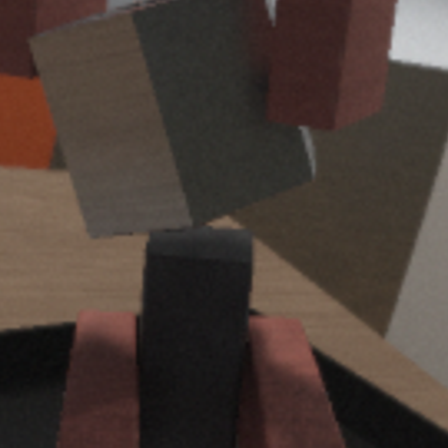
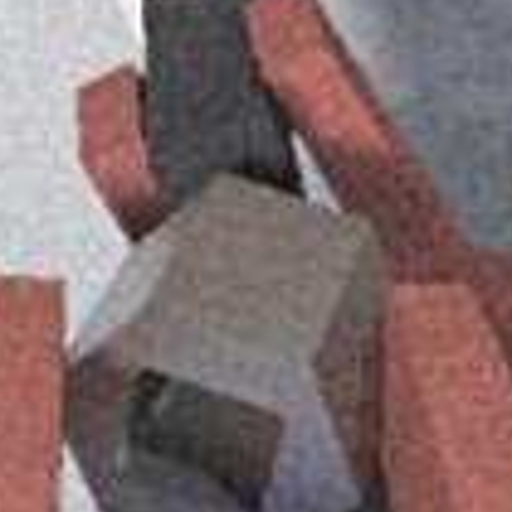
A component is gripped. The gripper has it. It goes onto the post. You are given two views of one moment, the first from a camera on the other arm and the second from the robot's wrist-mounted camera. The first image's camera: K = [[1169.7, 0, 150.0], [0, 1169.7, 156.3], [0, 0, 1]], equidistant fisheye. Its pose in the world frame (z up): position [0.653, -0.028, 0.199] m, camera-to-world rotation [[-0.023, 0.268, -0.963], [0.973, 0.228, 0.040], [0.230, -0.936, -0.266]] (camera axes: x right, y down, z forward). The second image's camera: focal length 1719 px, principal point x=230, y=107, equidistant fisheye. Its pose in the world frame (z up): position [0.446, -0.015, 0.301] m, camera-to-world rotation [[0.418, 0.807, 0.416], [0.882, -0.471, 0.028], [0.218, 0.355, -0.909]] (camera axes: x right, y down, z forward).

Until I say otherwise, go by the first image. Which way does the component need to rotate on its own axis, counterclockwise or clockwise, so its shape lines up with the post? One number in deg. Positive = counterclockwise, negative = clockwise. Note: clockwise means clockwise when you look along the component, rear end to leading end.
33
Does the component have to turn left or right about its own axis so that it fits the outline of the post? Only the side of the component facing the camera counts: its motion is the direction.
right
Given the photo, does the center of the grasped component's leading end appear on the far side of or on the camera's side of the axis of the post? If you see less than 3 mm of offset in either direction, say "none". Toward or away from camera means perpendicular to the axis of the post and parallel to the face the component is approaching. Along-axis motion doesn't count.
camera's side
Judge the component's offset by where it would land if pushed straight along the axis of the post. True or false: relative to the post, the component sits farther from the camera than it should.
False
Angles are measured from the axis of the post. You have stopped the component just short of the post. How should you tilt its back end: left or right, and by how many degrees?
Right, 20°
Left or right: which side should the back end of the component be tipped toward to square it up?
Right
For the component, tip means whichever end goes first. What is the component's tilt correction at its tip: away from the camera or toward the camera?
The tip needs 3° away from the camera.
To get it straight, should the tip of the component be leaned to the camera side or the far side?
Lean it 3° to the far side.
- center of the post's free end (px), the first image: x=201, y=241
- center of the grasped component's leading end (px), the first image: x=206, y=195
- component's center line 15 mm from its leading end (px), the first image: x=169, y=65
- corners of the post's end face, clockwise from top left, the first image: x=152, y=221, x=254, y=230, x=254, y=262, x=143, y=253
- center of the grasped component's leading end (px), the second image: x=269, y=300
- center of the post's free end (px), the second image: x=229, y=190
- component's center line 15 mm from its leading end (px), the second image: x=224, y=394
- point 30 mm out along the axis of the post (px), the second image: x=250, y=354
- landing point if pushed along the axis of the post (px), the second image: x=263, y=259
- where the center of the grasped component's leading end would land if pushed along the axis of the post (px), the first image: x=200, y=264
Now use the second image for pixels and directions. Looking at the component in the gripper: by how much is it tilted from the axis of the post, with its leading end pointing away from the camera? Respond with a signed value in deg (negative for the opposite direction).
-3
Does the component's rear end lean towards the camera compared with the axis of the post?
no
